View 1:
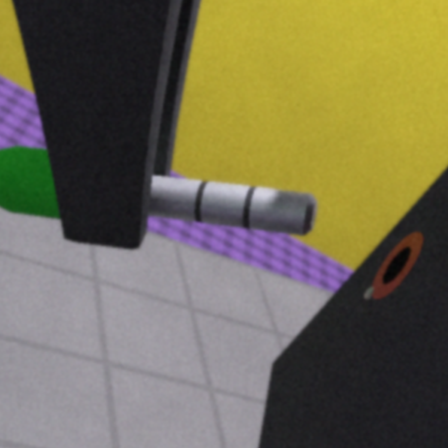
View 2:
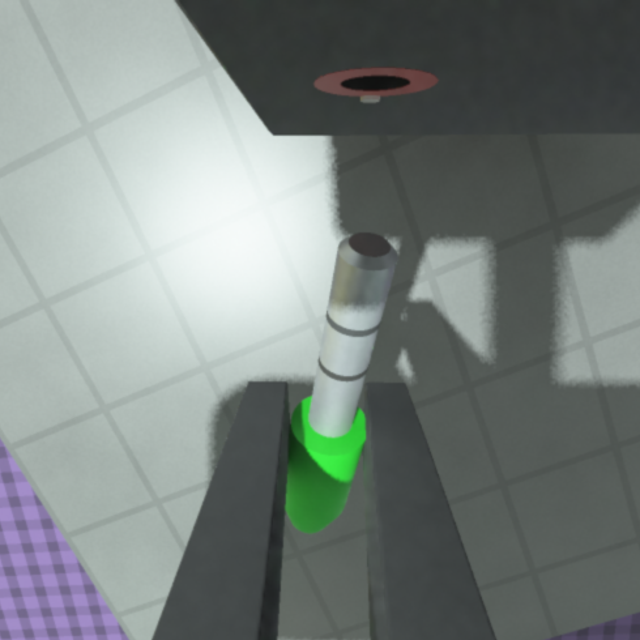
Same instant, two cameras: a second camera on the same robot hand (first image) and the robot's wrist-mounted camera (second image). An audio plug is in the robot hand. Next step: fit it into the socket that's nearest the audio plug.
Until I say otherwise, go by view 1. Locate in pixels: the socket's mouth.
(396, 265)
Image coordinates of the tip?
(314, 215)
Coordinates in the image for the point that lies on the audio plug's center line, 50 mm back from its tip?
(16, 179)
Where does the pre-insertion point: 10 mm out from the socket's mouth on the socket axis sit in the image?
(340, 231)
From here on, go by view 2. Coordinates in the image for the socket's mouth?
(375, 83)
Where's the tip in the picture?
(369, 244)
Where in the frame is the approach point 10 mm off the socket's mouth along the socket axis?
(371, 196)
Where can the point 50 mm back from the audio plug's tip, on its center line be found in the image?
(313, 494)
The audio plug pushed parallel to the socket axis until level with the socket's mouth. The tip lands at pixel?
(375, 83)
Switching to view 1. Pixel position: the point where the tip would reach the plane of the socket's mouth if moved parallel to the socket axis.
(396, 265)
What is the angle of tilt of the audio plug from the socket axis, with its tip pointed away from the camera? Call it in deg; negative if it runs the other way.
-20
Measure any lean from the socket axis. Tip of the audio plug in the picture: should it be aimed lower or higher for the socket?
lower
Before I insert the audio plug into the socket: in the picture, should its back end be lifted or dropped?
Lifted
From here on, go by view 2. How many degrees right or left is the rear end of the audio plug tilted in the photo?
9° left.
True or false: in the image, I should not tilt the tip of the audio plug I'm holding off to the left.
False
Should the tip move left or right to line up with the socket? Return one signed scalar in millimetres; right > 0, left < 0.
0
